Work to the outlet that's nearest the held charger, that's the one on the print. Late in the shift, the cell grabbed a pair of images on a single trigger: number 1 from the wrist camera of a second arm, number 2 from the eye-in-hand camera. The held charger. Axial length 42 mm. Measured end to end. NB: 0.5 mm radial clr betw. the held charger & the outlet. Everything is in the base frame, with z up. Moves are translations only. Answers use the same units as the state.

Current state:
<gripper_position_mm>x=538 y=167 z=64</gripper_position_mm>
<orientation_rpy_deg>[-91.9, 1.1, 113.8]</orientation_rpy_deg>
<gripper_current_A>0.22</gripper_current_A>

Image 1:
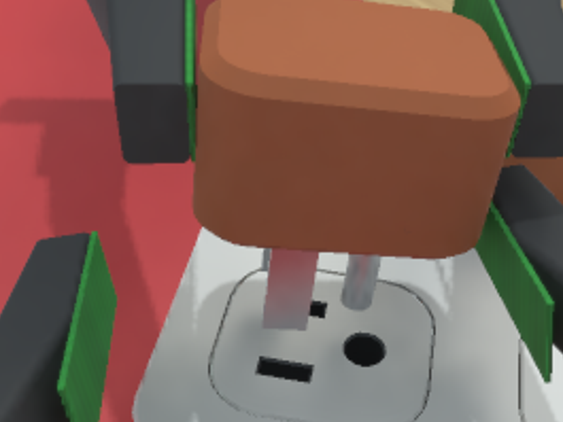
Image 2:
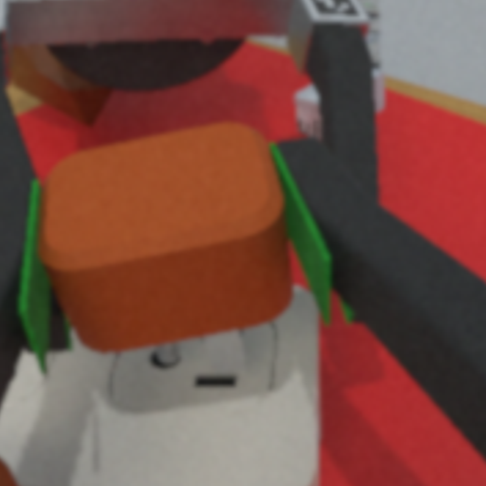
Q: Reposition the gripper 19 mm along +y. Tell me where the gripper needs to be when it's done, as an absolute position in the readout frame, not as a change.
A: x=538 y=186 z=64
